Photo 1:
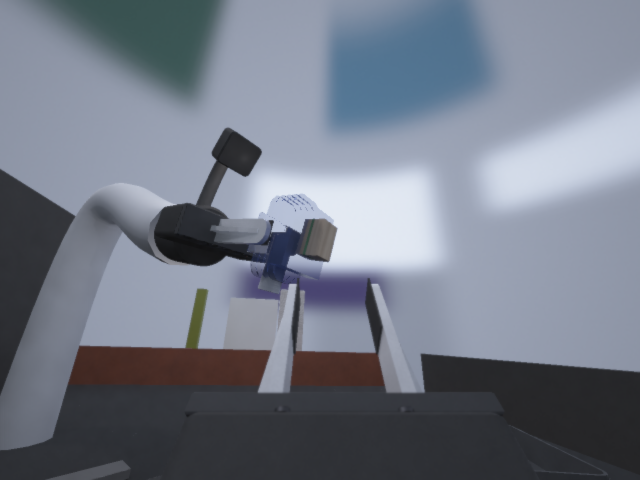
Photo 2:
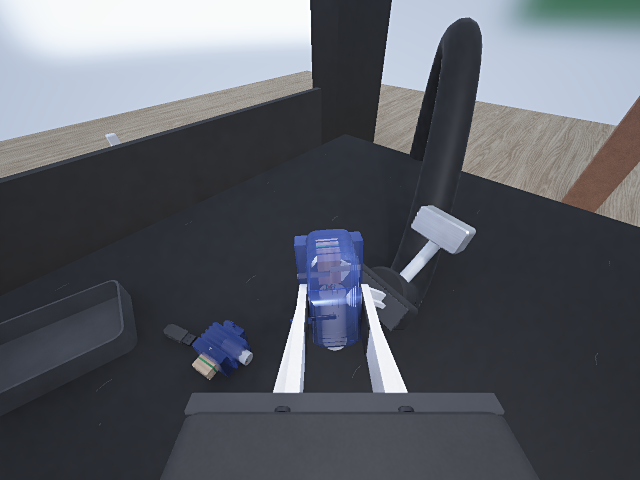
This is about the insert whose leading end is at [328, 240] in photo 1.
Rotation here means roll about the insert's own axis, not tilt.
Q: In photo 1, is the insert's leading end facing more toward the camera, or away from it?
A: Toward
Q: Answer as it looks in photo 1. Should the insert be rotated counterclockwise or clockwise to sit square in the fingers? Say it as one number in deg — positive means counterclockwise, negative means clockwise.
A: 3
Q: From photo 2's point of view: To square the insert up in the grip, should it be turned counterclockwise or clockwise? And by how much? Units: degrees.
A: Clockwise, 3°
